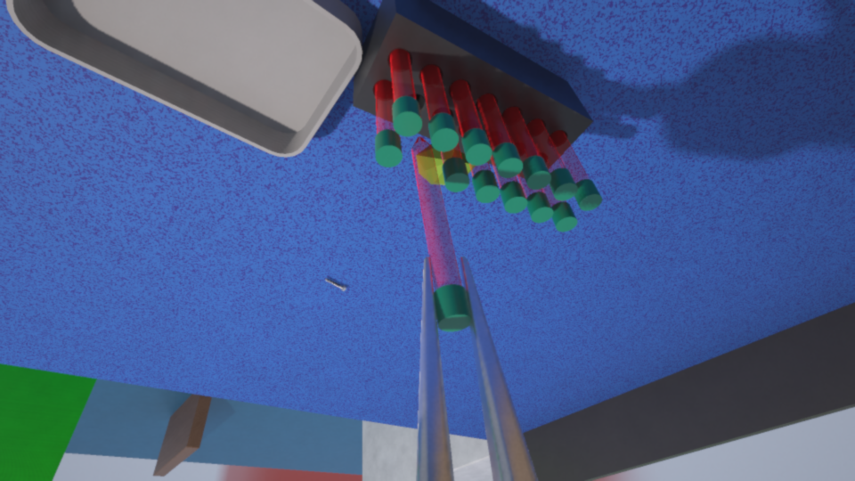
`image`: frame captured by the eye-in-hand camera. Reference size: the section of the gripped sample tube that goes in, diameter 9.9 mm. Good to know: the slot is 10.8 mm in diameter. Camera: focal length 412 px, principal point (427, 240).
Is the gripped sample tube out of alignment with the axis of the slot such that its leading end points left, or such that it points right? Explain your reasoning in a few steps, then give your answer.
Leading end at (419, 138)
50 mm back along its center line: (433, 211)
If it were straight, that would be at (430, 209)
The difference has a component of 3.3 px right
At about 2.4 px/mm, that's 3.3 / 2.4 = 1.4 mm
Its tail end leans asin(1.4 / 50) = 2° that way, so its leading end points left
=> left

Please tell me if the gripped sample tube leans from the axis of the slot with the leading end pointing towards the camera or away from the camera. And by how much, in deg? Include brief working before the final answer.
Leading end at (419, 138)
50 mm back along its center line: (433, 211)
If it were straight, that would be at (430, 209)
The difference has a component of 3.1 px away from the camera
At about 1.7 px/mm, that's 3.1 / 1.7 = 1.8 mm
Its tail end leans asin(1.8 / 50) = 2° that way, so its leading end points towards the camera
=> 2° towards

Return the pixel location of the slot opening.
(414, 103)

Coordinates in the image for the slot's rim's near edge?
(413, 94)

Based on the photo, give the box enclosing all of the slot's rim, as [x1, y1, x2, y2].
[404, 94, 424, 112]

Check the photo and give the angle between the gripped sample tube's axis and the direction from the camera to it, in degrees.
37

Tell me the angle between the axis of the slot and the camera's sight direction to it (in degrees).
31

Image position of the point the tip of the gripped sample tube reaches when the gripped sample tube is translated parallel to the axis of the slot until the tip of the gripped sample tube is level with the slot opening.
(414, 103)
